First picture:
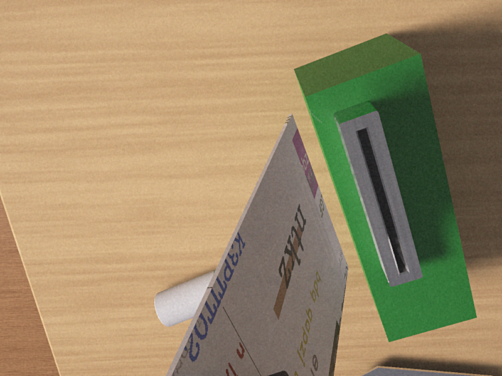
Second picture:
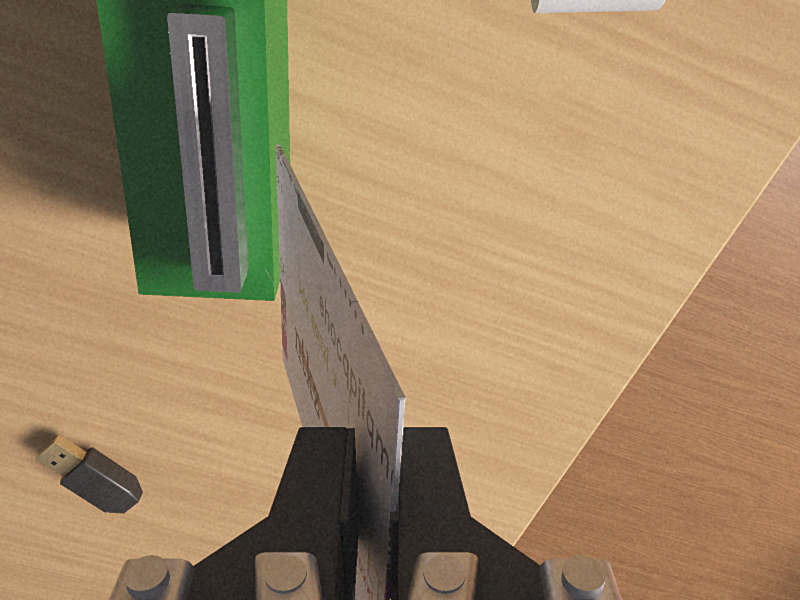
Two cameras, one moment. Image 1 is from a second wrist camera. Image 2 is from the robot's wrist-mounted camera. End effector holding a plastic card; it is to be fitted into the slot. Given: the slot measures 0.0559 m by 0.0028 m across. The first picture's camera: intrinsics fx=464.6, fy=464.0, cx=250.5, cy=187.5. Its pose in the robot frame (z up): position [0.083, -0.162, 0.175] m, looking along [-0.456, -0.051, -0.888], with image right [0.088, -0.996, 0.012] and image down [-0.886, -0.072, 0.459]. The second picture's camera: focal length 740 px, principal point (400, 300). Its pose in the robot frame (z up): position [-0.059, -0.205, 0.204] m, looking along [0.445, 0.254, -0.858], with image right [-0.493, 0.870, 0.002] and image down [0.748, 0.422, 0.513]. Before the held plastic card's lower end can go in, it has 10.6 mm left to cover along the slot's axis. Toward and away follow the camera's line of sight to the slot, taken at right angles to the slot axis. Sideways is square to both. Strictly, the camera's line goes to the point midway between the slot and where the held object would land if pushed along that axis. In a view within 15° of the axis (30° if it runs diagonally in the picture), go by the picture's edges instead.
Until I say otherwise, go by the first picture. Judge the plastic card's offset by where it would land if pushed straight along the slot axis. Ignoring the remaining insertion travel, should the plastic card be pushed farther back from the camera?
Yes.

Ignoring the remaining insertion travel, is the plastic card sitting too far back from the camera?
No.

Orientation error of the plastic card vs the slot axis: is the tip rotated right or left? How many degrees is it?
Right, 17.0°

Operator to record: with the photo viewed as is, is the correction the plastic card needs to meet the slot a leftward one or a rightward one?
Rightward

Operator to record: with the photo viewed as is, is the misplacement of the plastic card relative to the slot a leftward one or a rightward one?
Leftward

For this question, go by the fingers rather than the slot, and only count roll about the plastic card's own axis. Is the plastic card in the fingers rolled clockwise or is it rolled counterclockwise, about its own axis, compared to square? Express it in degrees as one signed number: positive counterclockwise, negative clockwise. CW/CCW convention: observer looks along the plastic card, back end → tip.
-3.3
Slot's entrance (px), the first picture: (384, 207)
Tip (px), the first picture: (321, 197)
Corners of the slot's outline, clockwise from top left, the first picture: (357, 132), (366, 128), (407, 271), (399, 274)
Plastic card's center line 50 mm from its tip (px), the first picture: (287, 333)
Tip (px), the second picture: (281, 260)
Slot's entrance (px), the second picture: (207, 166)
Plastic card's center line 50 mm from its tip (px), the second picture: (330, 395)
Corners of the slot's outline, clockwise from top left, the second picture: (190, 36), (204, 37), (222, 276), (210, 275)
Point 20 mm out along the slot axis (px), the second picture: (185, 202)
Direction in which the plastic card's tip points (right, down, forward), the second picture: [-0.29, -0.50, 0.81]
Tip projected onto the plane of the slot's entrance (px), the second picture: (287, 239)
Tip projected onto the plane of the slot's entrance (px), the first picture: (316, 180)
